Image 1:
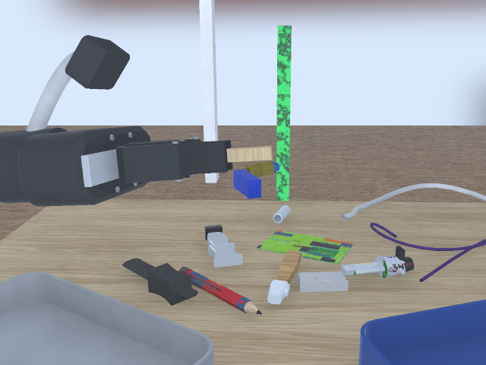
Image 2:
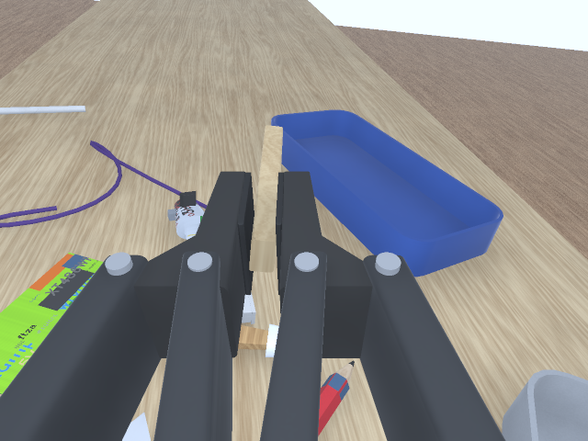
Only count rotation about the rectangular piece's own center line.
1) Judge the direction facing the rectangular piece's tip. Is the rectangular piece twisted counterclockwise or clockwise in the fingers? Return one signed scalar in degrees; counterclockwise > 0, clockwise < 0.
7
